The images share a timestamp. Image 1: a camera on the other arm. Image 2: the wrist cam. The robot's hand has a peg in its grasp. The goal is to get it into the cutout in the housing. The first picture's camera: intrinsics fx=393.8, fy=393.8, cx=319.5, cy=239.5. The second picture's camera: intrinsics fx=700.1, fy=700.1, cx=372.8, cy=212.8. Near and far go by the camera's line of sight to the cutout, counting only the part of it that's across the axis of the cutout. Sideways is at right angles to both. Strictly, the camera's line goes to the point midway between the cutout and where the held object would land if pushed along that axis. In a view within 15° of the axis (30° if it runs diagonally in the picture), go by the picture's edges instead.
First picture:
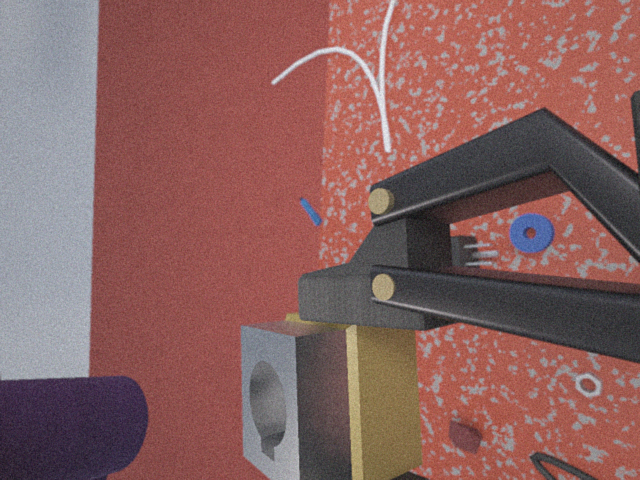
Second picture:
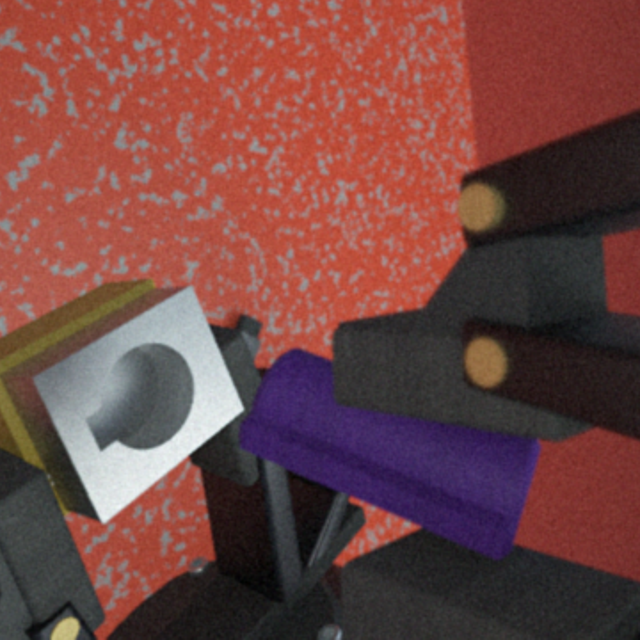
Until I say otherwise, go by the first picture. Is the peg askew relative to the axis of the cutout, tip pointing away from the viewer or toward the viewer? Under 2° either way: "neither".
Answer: Away
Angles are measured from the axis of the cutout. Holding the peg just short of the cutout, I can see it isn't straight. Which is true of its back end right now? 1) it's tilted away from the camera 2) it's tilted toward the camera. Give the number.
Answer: 2
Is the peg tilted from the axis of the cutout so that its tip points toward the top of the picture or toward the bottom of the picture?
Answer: Down
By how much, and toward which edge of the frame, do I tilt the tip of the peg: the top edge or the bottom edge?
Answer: 3° toward the top edge
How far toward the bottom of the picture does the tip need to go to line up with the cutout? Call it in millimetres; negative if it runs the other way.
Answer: 2.5
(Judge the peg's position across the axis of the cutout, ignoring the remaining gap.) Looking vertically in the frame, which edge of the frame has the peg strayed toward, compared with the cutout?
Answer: The top edge
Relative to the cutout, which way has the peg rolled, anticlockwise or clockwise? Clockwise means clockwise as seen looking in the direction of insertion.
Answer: Clockwise
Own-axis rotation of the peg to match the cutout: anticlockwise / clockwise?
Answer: Anticlockwise
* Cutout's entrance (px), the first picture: [266, 402]
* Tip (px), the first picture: [120, 421]
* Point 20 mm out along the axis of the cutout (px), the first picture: [168, 426]
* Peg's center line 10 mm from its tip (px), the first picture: [63, 430]
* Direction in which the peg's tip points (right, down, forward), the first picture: [0.43, 0.27, 0.86]
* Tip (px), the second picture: [272, 396]
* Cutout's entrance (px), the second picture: [150, 395]
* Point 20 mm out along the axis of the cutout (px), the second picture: [225, 403]
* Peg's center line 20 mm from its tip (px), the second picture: [403, 448]
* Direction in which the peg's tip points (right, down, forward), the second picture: [-0.92, -0.27, 0.30]
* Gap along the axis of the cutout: 27.8 mm
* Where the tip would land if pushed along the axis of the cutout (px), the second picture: [163, 386]
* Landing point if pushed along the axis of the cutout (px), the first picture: [266, 389]
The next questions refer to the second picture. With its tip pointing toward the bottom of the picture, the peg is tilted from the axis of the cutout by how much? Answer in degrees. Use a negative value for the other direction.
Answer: -15
